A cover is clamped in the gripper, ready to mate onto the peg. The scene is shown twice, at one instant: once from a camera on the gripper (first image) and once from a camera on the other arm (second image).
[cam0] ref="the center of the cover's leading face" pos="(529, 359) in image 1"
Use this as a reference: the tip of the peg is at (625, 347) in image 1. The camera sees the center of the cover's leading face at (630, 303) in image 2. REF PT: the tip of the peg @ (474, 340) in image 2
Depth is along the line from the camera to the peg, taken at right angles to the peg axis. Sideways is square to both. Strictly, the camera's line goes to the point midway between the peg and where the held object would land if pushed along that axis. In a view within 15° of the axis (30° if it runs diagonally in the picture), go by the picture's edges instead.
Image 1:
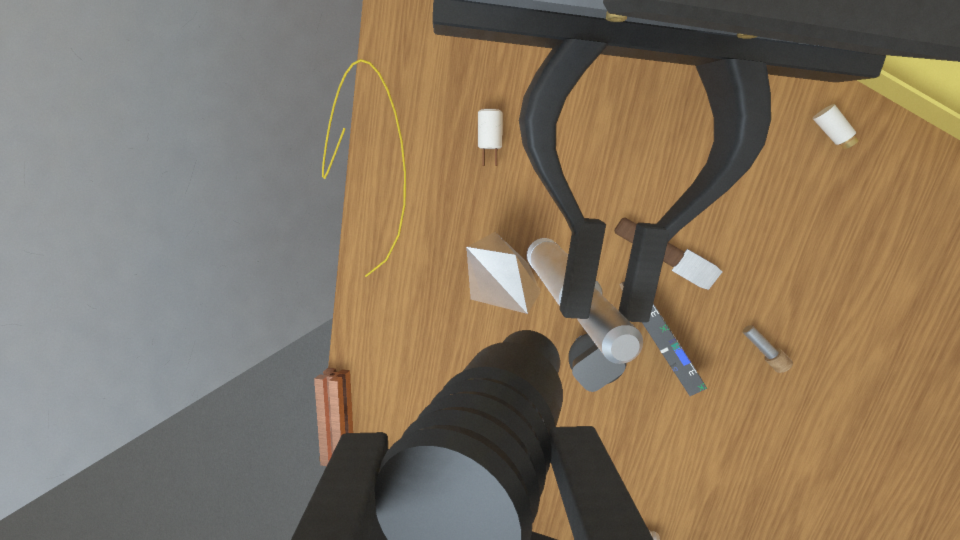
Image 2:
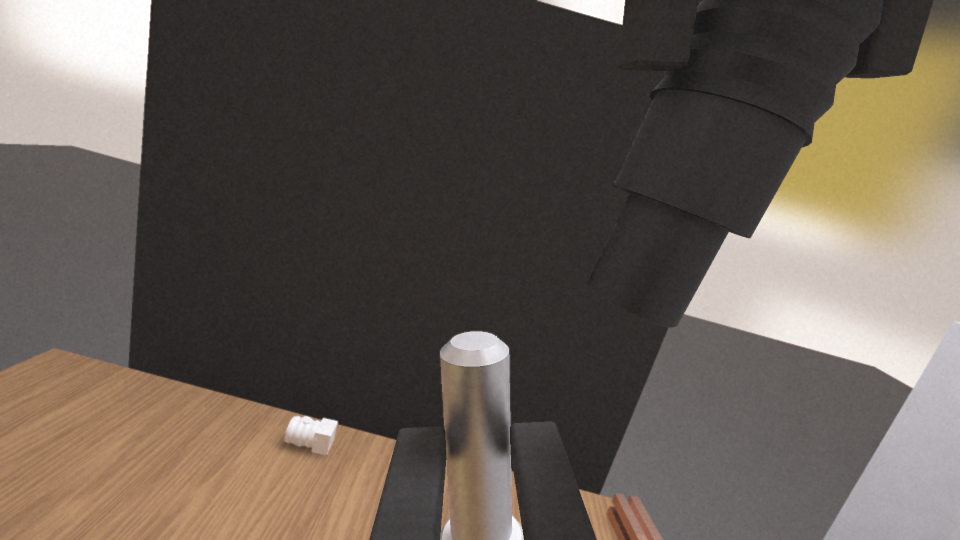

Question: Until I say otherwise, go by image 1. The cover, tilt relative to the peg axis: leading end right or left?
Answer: Right
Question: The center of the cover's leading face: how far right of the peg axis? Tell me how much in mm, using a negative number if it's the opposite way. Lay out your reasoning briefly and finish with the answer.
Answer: Leading end at (529, 359), peg at (625, 347)
Gap along the axis ≈ 4.7 mm
Pushed straight on, it lands at (525, 351)
Its miss has a component of 86.1 px left
Scale that way ≈ 3.49 px/mm
Offset = 86.1 / 3.49 = 24.7 mm
=> -24.7
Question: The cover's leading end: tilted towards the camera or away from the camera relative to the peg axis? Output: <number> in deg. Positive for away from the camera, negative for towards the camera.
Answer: 16
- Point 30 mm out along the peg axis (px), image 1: (678, 408)
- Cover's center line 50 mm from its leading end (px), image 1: (466, 475)
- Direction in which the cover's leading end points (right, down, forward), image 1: [0.31, -0.20, 0.93]
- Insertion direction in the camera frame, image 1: [-0.08, -0.28, 0.96]
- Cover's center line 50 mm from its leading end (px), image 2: (775, 20)
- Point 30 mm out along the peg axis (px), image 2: (467, 168)
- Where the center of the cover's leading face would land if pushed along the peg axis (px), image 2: (629, 328)
